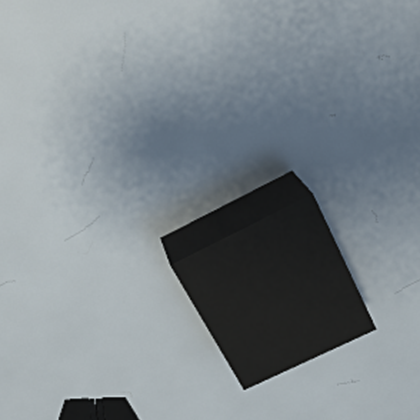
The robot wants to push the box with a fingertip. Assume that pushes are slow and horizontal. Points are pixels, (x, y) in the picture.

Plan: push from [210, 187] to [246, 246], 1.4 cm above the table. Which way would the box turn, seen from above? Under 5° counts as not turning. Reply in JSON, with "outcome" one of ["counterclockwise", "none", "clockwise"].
{"outcome": "none"}
